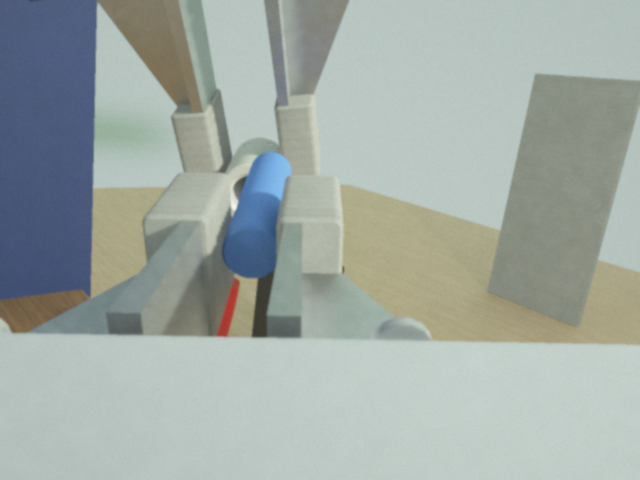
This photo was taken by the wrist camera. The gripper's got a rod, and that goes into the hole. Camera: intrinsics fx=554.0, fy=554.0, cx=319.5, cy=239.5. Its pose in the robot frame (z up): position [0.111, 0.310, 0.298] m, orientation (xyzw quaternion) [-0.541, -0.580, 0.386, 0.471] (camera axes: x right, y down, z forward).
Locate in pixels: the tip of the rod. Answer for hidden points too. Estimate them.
[271, 171]

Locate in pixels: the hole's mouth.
[250, 195]

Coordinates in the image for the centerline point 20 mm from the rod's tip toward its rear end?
[263, 202]

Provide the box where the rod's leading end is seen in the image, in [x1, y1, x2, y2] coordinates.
[252, 153, 289, 188]

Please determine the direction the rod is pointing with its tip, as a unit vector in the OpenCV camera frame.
[-0.01, -0.41, 0.91]

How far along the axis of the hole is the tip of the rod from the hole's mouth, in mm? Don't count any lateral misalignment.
7.3 mm

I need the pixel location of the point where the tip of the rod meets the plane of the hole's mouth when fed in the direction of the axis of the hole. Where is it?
[273, 162]

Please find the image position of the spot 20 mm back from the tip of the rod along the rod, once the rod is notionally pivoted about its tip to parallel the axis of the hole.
[263, 202]

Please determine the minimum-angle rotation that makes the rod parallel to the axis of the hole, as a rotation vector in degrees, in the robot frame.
[0, 0, 0]

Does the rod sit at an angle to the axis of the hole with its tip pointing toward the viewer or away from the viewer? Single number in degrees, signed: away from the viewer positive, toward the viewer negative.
0

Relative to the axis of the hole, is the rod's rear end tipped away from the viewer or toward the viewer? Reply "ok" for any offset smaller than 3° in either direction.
ok

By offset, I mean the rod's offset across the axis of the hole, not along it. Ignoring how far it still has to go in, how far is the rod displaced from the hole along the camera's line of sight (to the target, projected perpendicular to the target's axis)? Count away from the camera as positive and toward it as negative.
-9.6 mm

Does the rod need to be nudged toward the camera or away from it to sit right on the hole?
Away from it

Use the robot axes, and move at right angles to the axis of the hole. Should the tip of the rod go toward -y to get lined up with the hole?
yes

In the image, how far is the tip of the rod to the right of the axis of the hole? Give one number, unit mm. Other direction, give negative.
2.9

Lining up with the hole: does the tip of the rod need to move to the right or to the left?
left

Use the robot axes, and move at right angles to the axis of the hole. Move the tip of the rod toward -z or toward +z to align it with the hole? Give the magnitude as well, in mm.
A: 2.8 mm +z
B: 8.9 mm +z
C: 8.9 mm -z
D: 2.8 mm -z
C

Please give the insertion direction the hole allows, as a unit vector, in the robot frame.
[-0.99, 0.00, 0.16]
